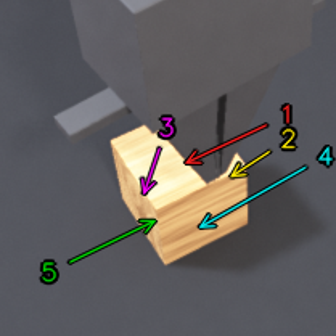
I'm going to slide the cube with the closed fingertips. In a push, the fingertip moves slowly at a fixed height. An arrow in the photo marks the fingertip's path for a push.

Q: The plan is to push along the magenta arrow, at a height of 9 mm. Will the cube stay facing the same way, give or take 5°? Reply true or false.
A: false
